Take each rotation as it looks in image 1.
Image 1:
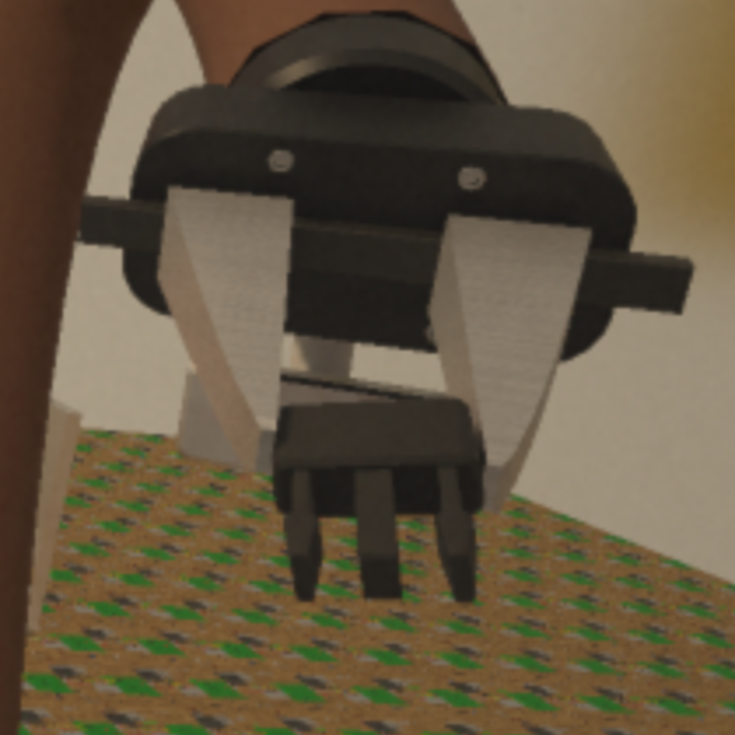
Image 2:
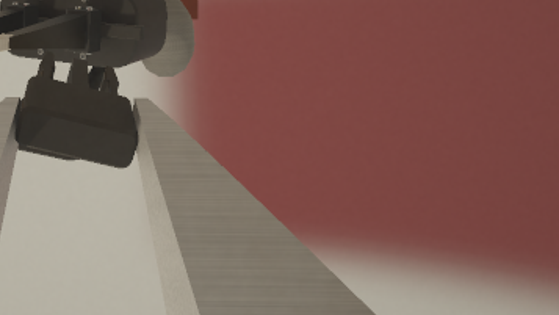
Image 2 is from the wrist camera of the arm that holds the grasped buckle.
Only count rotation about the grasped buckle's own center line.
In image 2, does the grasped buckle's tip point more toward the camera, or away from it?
away

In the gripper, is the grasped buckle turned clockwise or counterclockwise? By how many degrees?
counterclockwise, 14.1°

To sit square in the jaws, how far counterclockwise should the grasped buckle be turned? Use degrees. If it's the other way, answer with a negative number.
-14.1
